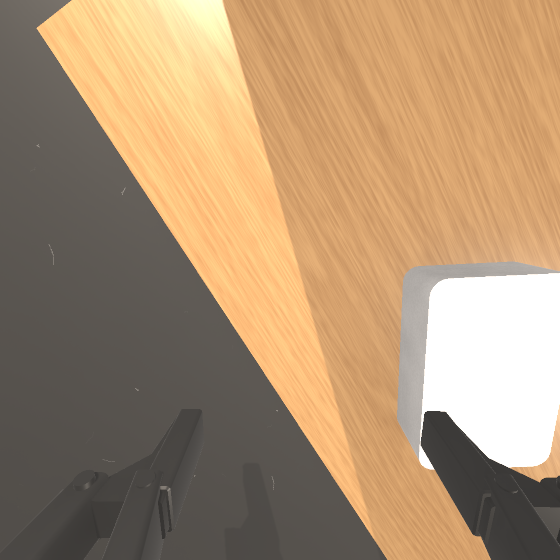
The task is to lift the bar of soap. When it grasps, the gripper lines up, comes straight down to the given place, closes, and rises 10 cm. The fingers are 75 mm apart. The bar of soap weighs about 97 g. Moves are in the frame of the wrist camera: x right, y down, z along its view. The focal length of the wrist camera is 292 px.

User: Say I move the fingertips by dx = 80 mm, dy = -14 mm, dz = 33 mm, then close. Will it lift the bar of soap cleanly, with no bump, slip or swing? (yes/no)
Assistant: yes

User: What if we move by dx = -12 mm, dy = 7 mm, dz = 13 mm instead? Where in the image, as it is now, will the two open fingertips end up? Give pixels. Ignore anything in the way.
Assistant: [180, 428] and [372, 429]

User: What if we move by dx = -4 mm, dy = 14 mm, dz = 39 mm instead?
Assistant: [216, 415] and [372, 416]

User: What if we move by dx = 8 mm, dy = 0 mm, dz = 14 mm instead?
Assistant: [232, 408] and [424, 410]

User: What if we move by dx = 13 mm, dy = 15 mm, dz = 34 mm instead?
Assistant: [250, 421] and [413, 423]
